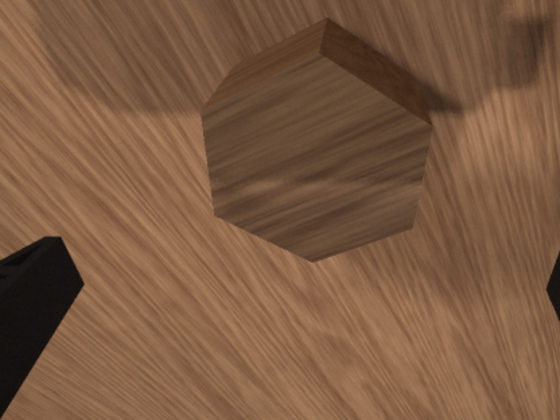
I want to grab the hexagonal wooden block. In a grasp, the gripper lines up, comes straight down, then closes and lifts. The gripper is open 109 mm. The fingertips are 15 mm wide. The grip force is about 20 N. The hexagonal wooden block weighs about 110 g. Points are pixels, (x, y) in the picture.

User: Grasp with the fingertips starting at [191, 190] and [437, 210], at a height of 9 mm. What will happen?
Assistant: It slips out as the fingers close.
